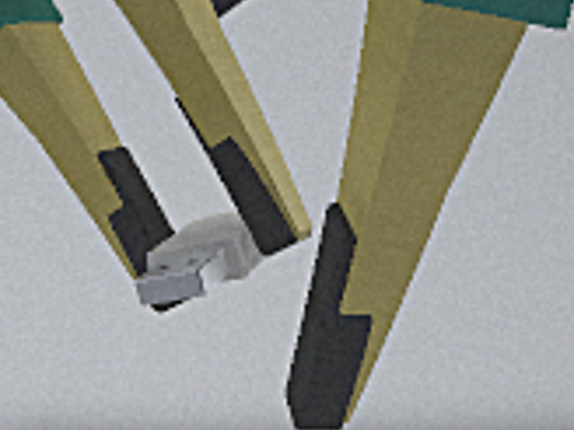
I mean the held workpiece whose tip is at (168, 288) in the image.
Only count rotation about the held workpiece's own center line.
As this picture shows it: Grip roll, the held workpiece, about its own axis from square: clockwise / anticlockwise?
clockwise
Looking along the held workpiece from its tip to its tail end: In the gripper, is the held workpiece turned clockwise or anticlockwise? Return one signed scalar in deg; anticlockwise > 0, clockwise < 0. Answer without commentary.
-17
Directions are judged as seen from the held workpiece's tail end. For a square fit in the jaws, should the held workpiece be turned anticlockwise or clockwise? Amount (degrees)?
clockwise, 17°
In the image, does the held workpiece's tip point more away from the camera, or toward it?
toward
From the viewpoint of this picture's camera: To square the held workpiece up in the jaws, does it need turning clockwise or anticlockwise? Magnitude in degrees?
anticlockwise, 17°
